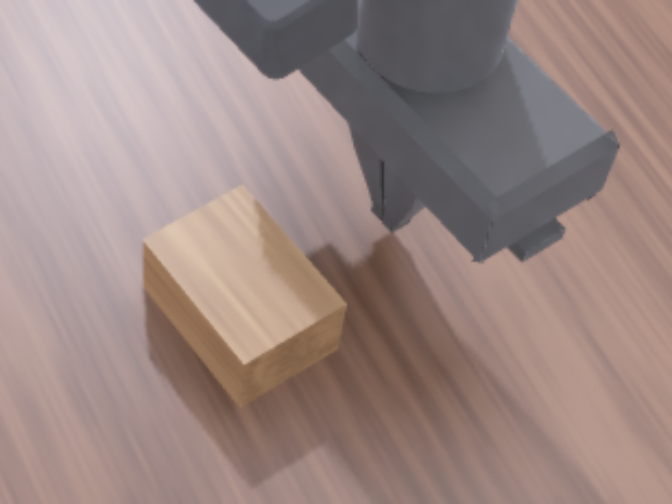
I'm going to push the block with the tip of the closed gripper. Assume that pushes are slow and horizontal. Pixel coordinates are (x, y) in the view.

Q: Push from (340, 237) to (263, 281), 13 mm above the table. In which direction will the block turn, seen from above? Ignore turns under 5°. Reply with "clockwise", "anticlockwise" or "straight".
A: straight

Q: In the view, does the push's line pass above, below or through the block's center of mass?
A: Through it

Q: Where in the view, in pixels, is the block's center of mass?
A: (241, 294)

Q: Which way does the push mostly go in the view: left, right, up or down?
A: left
